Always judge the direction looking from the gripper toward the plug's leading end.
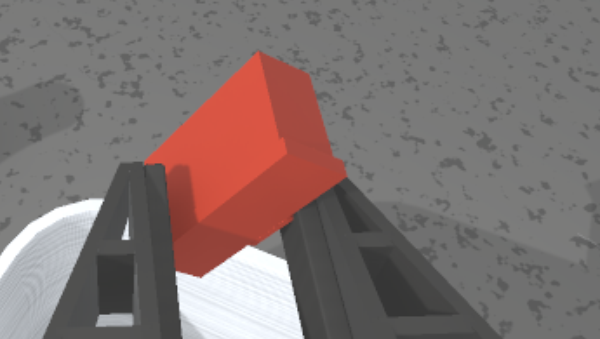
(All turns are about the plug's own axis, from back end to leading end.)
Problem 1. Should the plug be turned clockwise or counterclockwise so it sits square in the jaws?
Counterclockwise
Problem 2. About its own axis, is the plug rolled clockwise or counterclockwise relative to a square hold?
Clockwise
